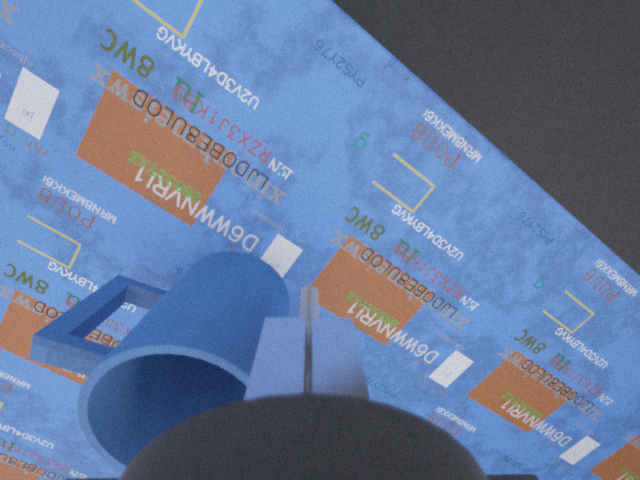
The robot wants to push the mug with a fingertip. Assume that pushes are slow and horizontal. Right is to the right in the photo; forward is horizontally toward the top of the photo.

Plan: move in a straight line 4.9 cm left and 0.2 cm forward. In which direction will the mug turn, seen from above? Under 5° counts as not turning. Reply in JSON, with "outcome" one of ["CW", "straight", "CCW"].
{"outcome": "CCW"}

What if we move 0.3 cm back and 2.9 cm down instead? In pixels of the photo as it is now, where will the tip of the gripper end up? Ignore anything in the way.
[309, 280]

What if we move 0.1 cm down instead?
[309, 302]
